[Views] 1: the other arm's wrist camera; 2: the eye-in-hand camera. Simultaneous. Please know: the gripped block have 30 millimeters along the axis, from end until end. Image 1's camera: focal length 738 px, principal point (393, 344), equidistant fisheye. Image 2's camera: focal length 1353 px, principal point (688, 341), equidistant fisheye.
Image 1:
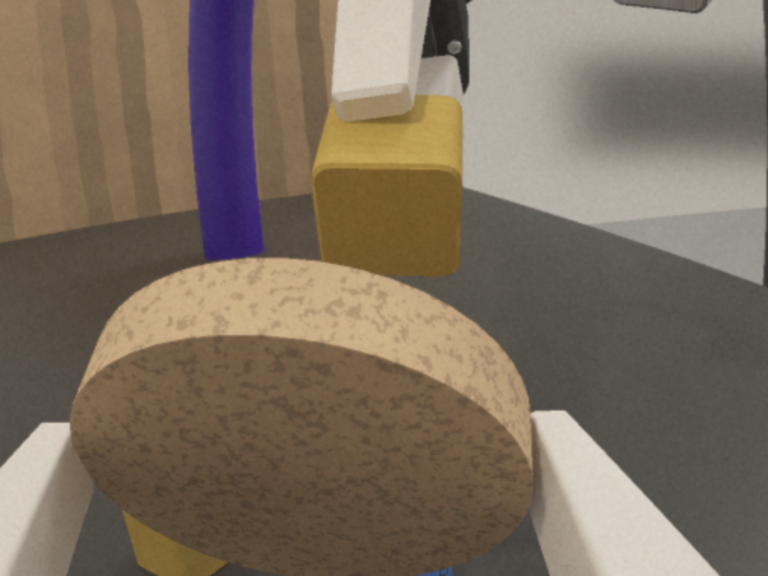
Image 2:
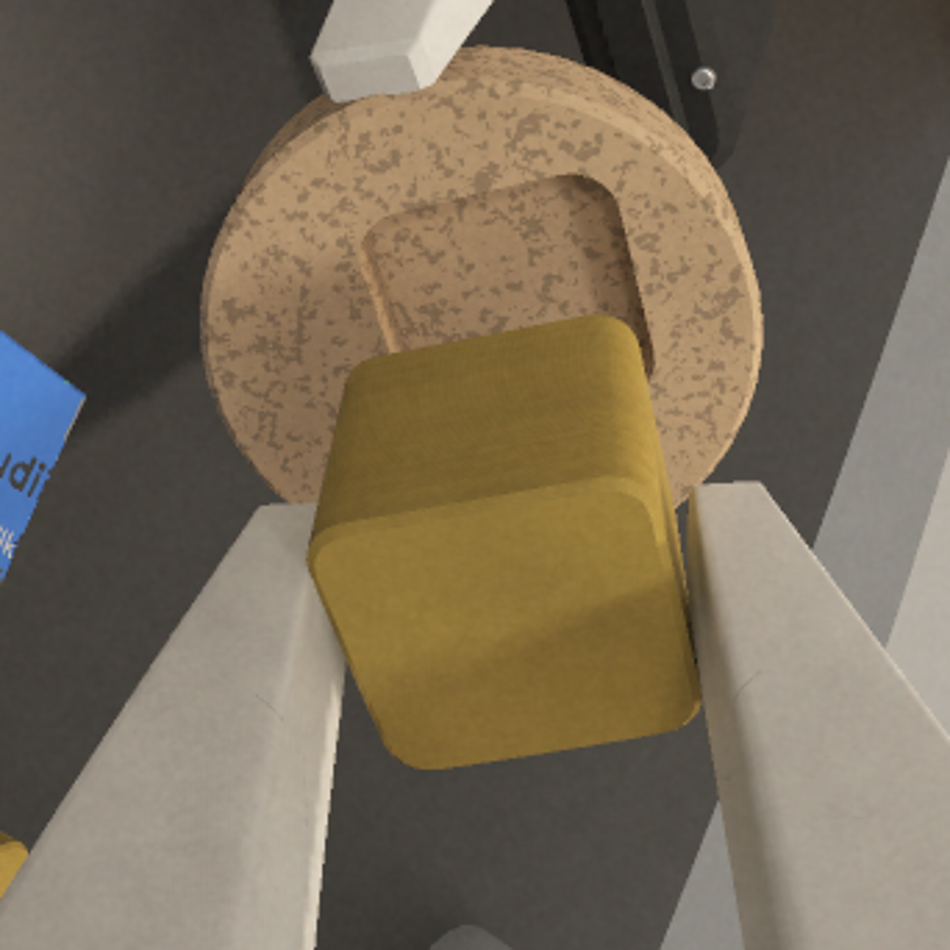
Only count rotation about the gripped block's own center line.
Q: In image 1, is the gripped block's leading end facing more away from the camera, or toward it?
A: Toward
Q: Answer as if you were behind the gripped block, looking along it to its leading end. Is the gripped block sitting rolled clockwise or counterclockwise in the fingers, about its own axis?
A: Counterclockwise
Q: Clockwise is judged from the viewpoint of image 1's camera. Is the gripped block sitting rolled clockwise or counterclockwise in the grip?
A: Clockwise
